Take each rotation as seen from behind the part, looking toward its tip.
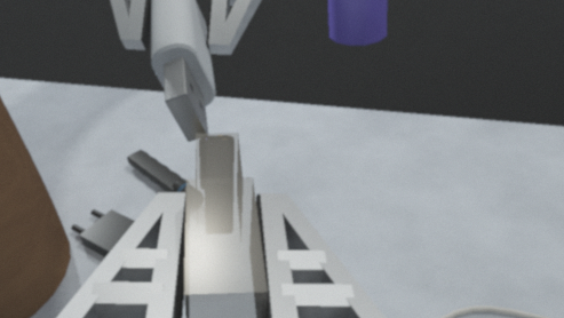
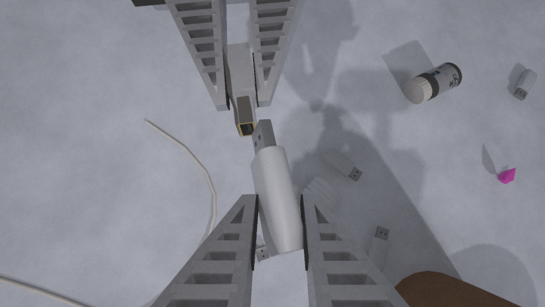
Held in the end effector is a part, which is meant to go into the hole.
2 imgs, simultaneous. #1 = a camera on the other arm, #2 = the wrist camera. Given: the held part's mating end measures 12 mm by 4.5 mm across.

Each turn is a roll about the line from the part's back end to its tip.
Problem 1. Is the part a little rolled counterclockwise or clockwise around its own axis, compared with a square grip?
clockwise
